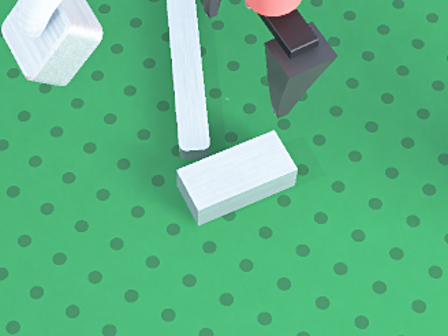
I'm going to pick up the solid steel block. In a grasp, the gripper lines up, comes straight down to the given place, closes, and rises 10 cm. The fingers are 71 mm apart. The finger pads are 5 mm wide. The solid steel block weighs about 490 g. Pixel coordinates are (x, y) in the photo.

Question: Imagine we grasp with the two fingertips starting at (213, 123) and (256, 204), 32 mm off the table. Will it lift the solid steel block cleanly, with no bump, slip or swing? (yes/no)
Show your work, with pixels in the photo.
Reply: Way in: clear.
Between the pads: nothing. They close 9 mm short of it.
Answer: no
